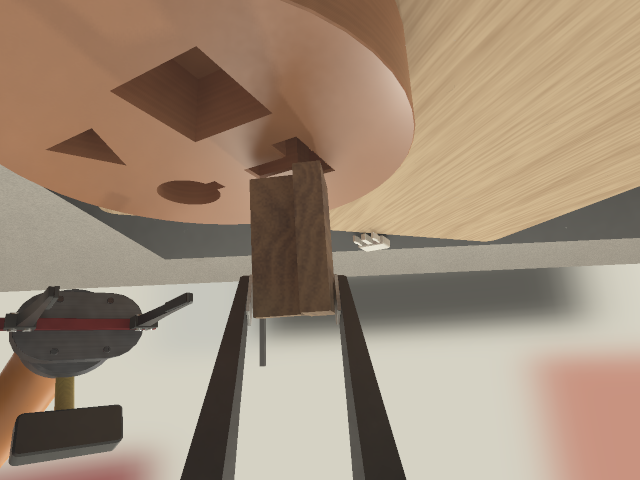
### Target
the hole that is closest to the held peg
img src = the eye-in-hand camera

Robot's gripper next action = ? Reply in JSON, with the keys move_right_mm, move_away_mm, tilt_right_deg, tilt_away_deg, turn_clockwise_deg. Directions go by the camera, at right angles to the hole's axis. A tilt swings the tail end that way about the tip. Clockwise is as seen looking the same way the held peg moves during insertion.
{"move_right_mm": -1.9, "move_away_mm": -1.7, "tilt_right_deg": -2, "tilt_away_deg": -3, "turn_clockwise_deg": -21}
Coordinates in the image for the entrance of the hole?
[283, 165]
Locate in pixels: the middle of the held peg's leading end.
[287, 179]
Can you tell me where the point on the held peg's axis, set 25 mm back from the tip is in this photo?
[290, 236]
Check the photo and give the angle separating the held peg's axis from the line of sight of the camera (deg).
68
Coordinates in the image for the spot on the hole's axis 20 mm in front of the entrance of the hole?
[283, 209]
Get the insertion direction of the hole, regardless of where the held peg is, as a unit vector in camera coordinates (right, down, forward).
[-0.04, -0.96, 0.27]
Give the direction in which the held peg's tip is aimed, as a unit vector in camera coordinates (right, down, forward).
[-0.06, -0.97, 0.22]
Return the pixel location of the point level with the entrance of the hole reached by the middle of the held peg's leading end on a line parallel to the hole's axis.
[287, 167]
